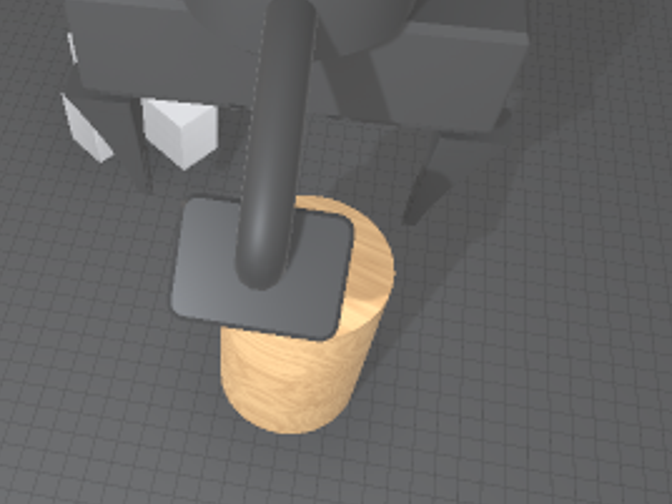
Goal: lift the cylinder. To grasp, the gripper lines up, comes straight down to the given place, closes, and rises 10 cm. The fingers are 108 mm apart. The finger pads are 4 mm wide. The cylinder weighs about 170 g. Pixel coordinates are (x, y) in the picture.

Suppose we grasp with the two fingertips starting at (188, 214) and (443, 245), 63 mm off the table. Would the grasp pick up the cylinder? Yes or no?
No
